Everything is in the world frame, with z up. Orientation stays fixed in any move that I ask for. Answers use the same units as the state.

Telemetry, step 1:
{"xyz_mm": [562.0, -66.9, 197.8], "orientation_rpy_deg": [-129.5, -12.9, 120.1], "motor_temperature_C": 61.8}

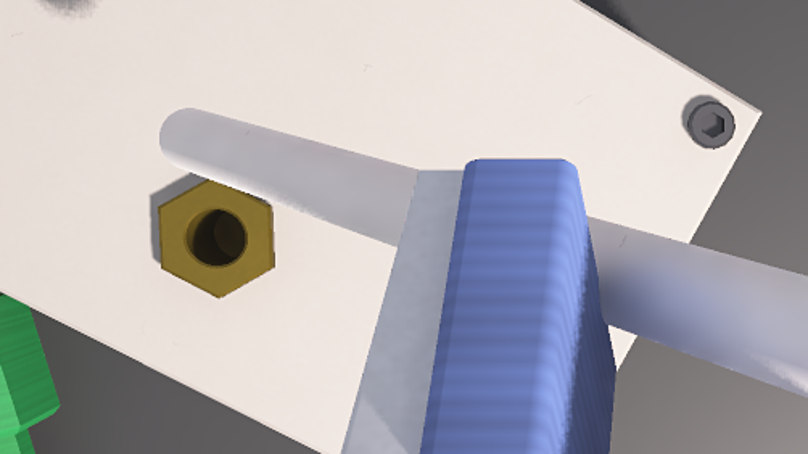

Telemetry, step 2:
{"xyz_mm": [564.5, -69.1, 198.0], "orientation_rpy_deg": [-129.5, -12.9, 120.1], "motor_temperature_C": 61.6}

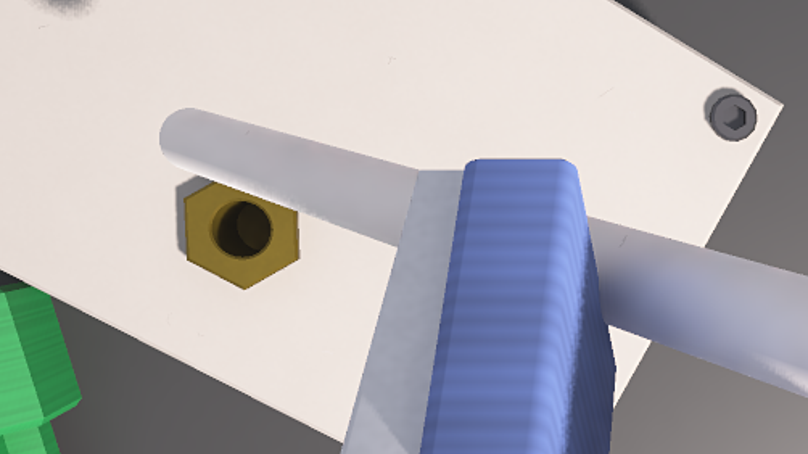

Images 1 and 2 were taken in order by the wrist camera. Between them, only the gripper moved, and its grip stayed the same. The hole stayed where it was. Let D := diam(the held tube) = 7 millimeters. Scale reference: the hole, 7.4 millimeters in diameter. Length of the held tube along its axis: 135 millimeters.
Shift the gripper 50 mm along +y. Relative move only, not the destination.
[0.0, 50.0, 0.0]
